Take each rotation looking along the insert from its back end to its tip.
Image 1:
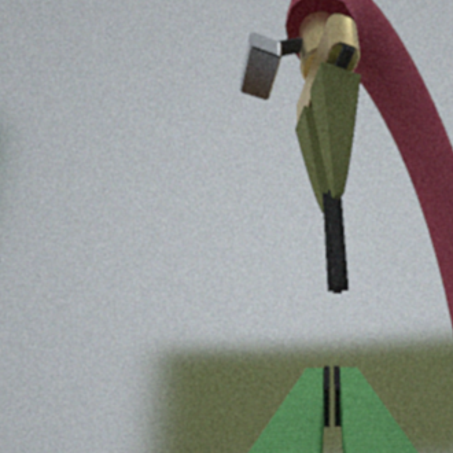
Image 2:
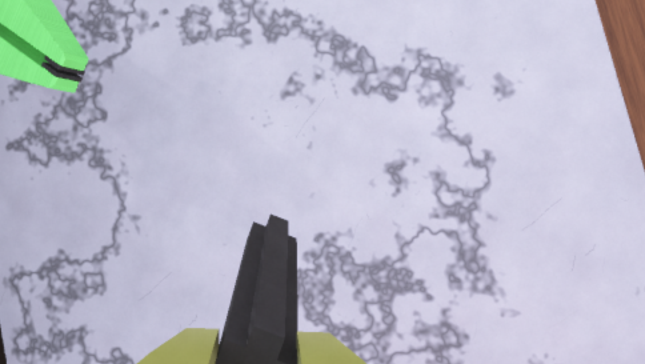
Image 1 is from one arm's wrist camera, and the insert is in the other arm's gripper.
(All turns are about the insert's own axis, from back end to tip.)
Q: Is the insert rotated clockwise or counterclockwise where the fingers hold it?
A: clockwise

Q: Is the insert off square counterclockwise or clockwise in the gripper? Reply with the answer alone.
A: clockwise

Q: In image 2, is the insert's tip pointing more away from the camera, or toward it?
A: away
